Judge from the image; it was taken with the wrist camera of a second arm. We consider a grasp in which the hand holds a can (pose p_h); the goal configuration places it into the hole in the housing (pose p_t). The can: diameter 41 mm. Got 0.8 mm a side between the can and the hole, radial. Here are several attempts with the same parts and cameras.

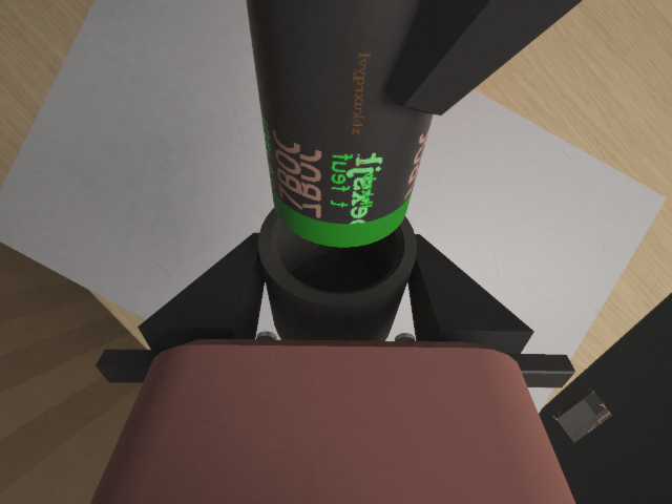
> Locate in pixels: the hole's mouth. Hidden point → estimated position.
[338, 237]

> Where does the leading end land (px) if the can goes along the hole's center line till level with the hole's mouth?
[338, 237]

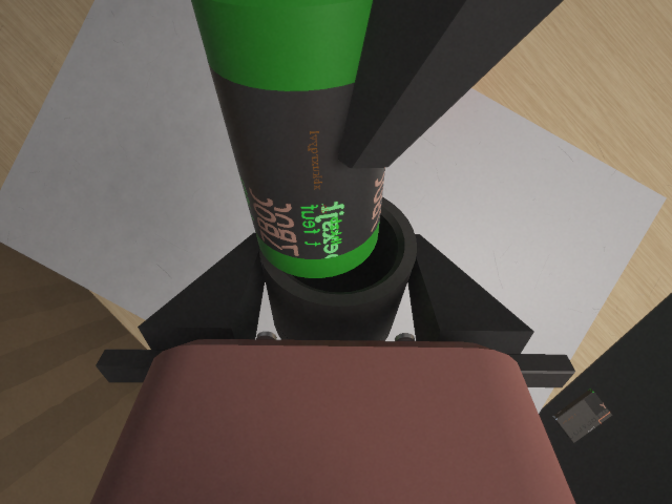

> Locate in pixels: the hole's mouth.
[338, 237]

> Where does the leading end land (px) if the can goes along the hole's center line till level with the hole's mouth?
[318, 235]

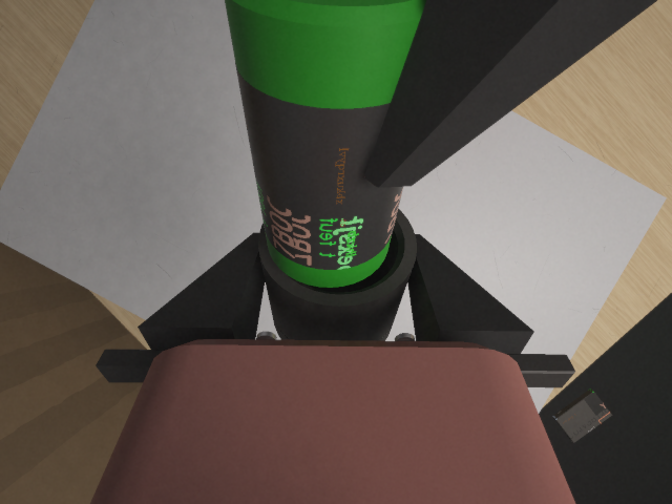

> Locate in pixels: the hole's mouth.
[338, 237]

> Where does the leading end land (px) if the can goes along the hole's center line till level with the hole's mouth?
[328, 241]

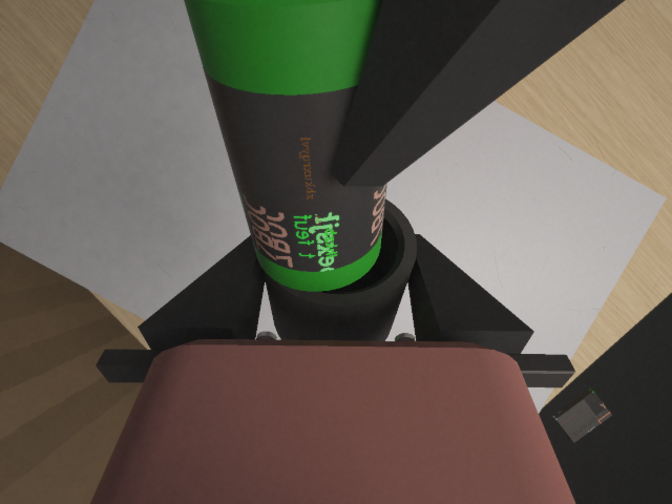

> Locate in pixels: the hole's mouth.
[338, 237]

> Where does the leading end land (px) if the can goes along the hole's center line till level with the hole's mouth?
[318, 248]

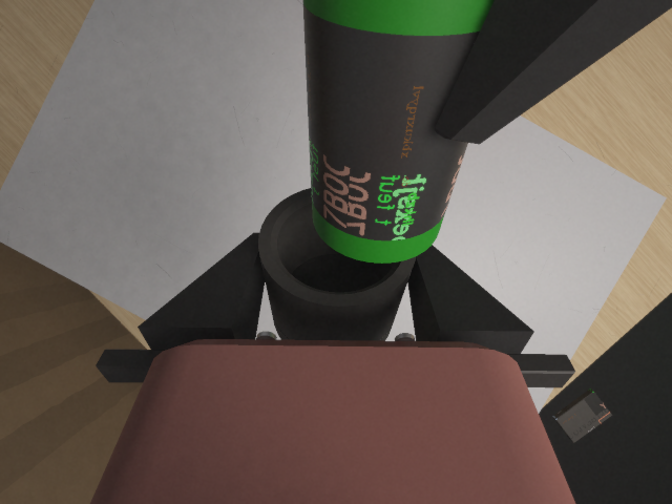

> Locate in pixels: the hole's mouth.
[338, 237]

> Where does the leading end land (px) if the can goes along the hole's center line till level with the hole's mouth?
[371, 239]

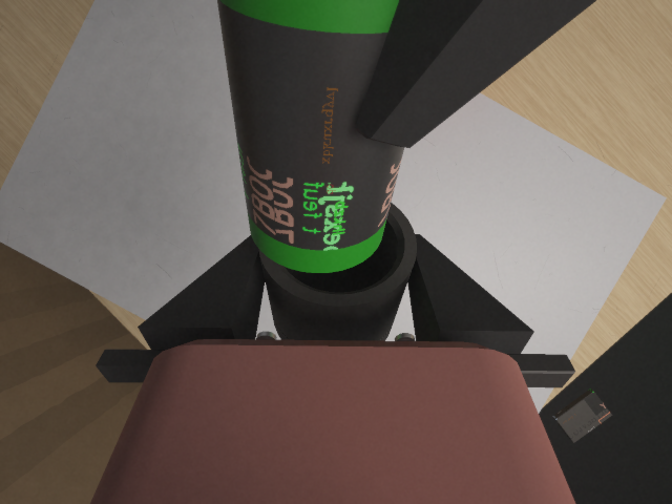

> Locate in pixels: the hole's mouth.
[338, 237]

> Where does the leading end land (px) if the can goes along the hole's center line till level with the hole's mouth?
[317, 249]

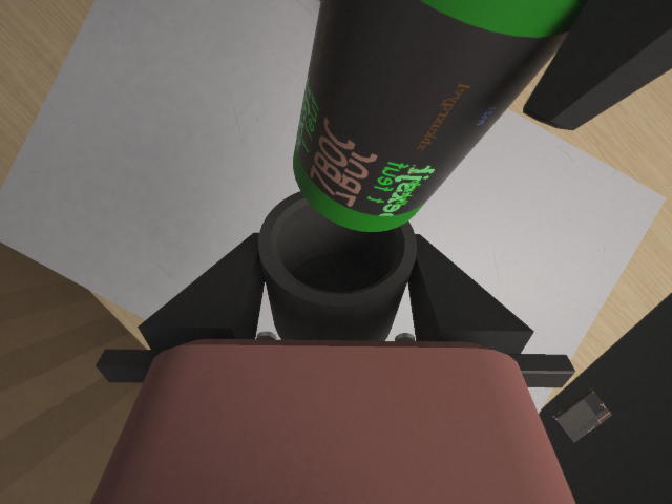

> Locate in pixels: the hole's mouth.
[338, 237]

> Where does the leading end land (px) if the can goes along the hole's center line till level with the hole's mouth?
[353, 229]

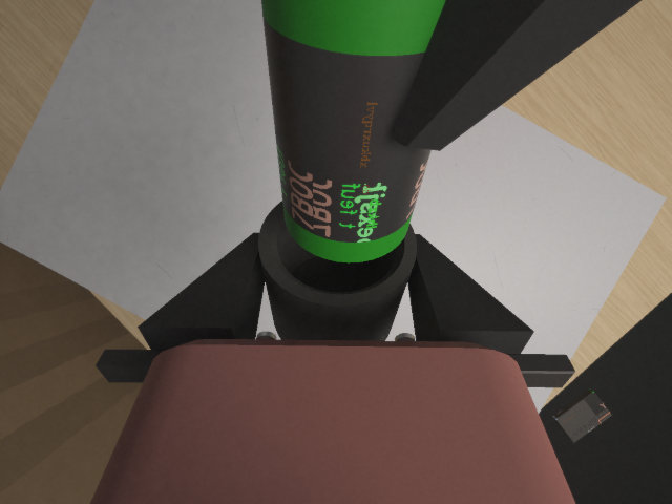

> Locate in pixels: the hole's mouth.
[338, 237]

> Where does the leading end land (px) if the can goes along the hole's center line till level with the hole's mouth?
[345, 233]
